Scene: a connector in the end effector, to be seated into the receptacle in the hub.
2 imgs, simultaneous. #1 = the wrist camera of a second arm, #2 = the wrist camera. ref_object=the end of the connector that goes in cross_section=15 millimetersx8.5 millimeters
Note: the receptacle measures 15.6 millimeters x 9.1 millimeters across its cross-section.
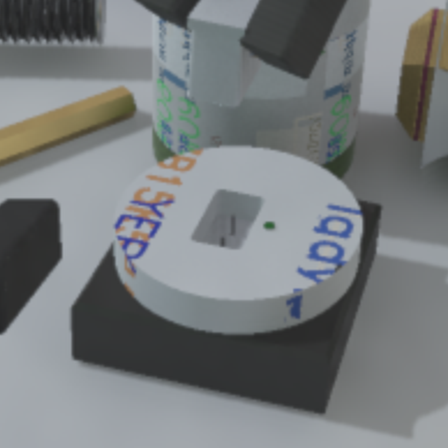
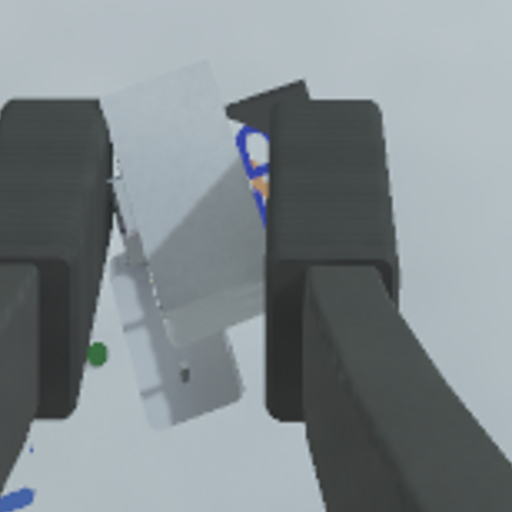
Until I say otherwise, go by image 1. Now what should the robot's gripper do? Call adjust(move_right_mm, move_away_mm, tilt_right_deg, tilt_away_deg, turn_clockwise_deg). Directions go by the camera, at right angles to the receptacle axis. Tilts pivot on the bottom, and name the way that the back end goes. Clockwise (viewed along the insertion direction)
adjust(1.5, -1.7, -2, -1, 1)
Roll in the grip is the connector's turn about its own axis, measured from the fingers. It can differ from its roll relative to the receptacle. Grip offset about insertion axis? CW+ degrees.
-20°
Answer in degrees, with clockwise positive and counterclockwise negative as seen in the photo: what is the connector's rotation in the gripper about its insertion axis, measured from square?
-20°
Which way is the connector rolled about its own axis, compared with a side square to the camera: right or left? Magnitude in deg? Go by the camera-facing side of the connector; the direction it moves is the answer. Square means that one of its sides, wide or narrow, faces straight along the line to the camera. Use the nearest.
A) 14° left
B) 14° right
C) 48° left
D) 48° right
A
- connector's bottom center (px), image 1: (225, 81)
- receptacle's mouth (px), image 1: (228, 218)
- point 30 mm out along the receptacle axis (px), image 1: (234, 71)
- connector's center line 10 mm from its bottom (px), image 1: (229, 28)
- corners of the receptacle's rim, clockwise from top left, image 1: (217, 188), (266, 197), (240, 250), (188, 240)
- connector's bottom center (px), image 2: (193, 237)
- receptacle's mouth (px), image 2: (174, 327)
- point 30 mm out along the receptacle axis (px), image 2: (165, 219)
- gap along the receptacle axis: 27.1 mm
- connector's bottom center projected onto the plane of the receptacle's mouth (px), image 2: (198, 332)
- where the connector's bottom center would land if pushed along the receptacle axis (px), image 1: (220, 212)
